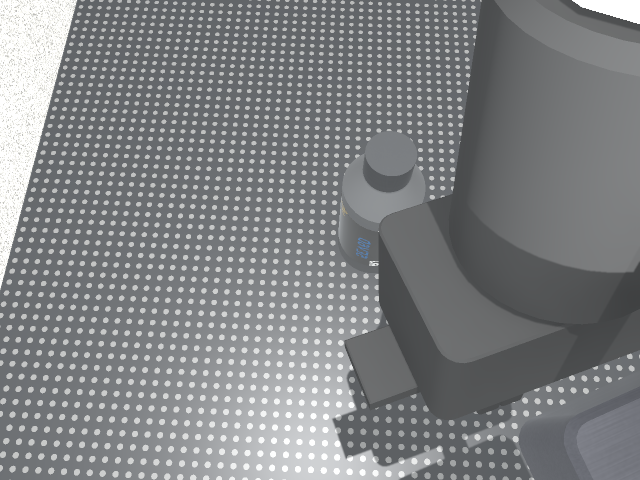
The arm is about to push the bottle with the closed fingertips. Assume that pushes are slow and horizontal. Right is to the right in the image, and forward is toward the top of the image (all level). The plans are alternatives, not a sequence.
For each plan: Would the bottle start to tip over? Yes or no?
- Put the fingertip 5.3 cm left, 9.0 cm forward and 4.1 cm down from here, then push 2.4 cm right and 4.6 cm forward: Yes
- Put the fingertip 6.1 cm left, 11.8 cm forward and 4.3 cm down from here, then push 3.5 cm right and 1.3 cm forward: Yes
